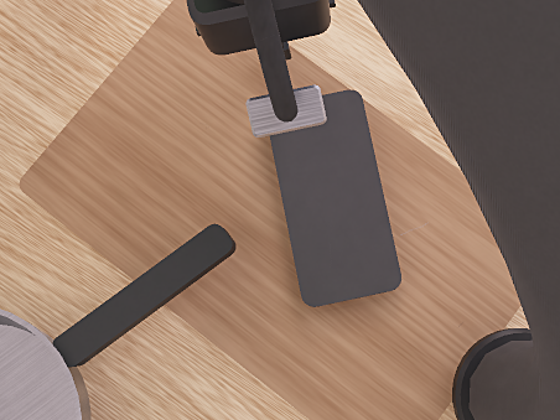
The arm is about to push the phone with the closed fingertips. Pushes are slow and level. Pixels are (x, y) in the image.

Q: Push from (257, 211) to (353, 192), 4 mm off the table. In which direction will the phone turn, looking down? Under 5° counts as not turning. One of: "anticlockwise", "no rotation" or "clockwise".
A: no rotation
